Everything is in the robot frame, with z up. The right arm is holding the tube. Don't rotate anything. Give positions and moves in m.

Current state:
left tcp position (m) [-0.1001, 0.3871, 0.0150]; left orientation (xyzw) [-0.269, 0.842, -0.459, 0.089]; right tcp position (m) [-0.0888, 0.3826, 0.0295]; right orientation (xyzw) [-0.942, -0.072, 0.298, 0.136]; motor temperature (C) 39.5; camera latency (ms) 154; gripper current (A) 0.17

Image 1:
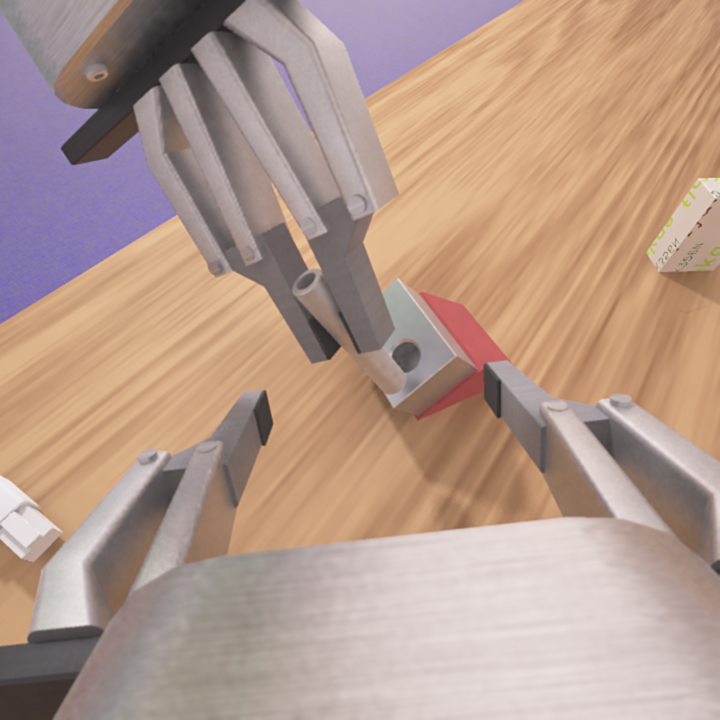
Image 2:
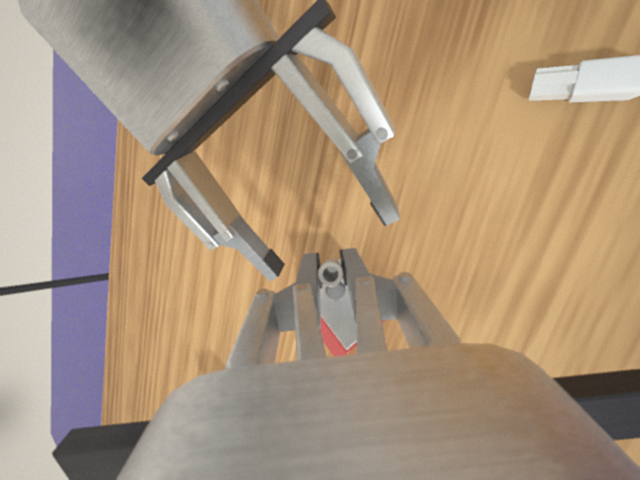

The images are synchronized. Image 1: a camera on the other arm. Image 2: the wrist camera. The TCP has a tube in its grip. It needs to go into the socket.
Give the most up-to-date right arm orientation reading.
[-0.942, -0.072, 0.298, 0.136]
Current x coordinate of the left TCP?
-0.1001 m
